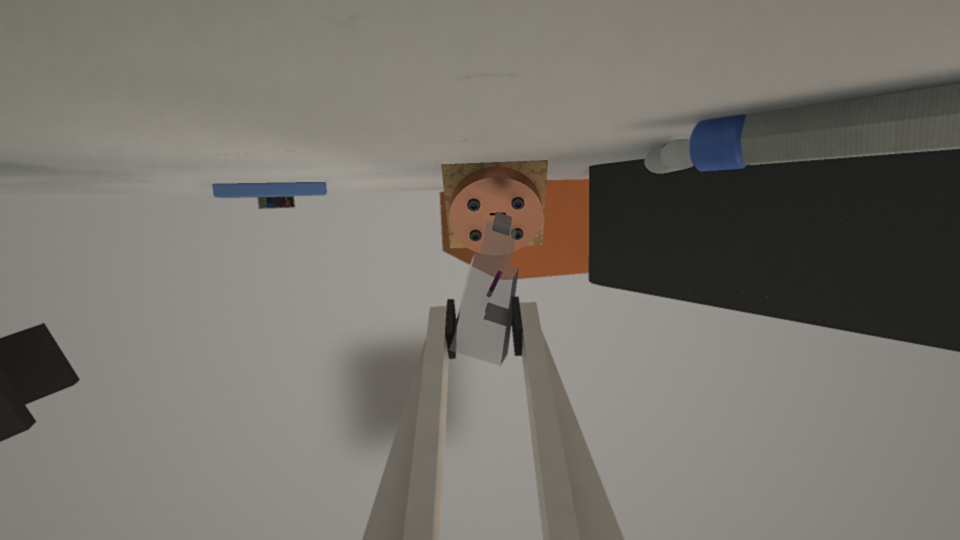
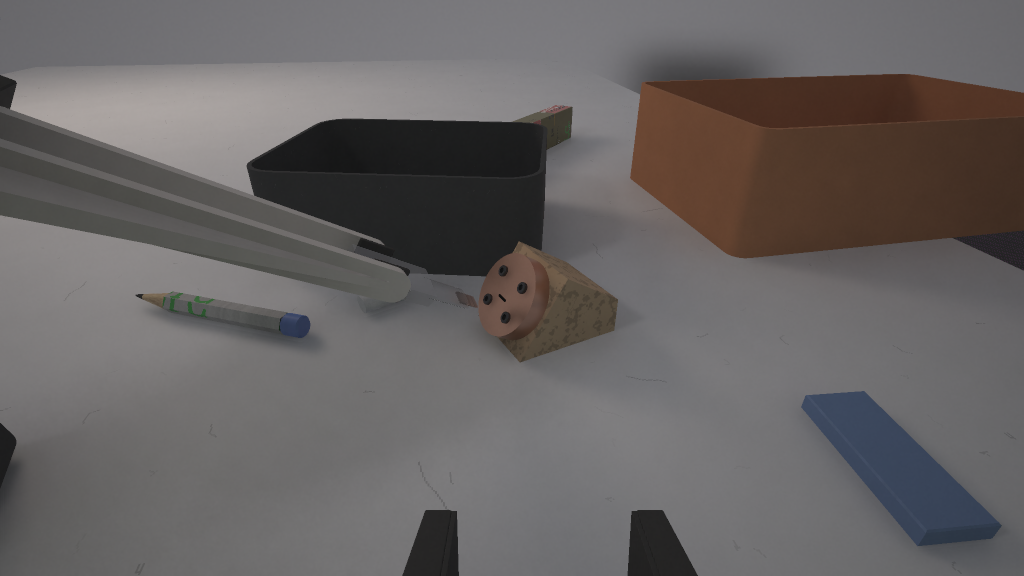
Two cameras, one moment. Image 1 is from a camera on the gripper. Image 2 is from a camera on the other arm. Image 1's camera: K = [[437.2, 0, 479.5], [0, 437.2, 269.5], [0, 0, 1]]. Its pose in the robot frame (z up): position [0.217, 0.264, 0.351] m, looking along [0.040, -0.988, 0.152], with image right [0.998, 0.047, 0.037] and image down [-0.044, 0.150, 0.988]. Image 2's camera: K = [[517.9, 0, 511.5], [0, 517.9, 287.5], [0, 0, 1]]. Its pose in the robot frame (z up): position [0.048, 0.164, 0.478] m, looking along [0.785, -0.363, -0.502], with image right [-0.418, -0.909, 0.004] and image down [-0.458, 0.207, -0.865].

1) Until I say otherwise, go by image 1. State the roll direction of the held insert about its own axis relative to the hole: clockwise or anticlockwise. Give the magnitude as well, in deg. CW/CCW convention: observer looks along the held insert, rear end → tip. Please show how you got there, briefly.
Across its tip, its midline runs from [495, 212] to [512, 217]
Matched to the hole, that would run from [495, 214] to [512, 215]
So it's rolled about 19° clockwise
=> 19° clockwise
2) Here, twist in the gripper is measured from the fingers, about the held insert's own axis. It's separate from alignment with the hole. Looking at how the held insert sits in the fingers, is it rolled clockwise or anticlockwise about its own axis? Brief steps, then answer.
Across its tip, its midline runs from [495, 212] to [512, 217]
Square in the fingers, that would run from [495, 214] to [512, 215]
So it's rolled about 19° clockwise
=> clockwise
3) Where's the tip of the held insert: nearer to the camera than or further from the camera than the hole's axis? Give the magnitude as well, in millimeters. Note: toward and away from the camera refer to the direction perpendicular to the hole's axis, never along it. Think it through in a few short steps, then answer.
Image 1: tip at [503, 215], hole at [497, 214]
Image 2: tip at [475, 302], hole at [502, 297]
Let g be the gap along the axis, d the offset away from image 1's camera, and s the offset to the right in image 1
s ≈ 2.4 mm
In image 1 it looks 0.6 mm out along the axis: 0.56 g + 0.83 d - 0.01 s = 0.6
In image 2 it looks 10.9 mm out along the axis: 0.79 g - 0.15 d + 0.59 s = 10.9
Solving: g = 10.8 mm, d = -6.5 mm
=> 6.5 mm nearer
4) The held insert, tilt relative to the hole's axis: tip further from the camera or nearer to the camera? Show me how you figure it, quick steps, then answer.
If it were straight, the held insert would be seen about 34° from end-on
It's seen about 37° from end-on
Its rear end leans 37 - 34 = 3° further from the camera, so its tip points nearer to the camera
=> nearer
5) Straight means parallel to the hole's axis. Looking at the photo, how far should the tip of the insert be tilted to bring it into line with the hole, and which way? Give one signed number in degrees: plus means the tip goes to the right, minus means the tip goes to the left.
-9°
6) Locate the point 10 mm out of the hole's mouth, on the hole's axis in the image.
[498, 228]
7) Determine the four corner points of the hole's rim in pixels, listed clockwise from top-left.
[489, 213], [506, 212], [506, 215], [489, 215]
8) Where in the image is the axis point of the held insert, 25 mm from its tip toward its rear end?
[495, 258]
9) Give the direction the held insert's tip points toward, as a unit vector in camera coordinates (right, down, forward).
[0.15, -0.69, 0.71]
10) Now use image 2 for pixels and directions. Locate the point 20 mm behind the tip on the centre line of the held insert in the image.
[442, 292]
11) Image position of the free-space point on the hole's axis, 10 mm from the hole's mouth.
[485, 292]
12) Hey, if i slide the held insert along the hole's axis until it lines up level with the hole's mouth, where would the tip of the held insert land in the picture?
[493, 308]
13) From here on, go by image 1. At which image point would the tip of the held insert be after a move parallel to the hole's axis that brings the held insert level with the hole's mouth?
[502, 200]
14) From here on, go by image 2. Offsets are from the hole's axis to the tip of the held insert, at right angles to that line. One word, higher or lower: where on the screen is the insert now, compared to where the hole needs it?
lower
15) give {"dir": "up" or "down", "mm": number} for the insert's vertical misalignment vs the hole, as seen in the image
{"dir": "down", "mm": 5.7}
